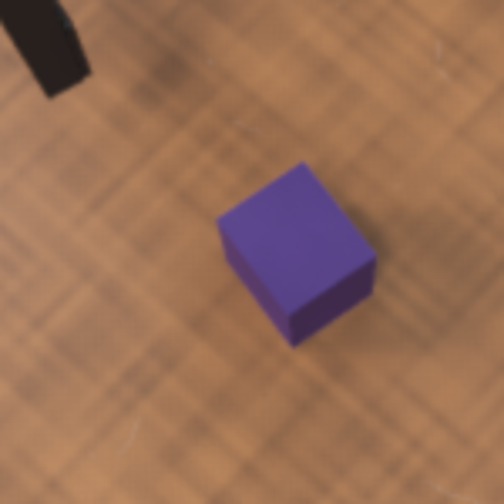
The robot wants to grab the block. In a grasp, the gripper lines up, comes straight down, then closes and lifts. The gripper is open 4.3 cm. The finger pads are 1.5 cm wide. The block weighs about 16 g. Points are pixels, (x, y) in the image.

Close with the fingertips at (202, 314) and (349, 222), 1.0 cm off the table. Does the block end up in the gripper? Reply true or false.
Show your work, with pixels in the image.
Way in: clear.
The fingers overlap it by 1.3 cm from their tips.
Width at the pads: 2.5 cm
Once gripped, the pads press on it head-on.
Weight: about 16 g
Center of mass: (297, 258), 0.1 cm horizontally from the middle of where it's gripped
The pads can hold that.
Answer: true
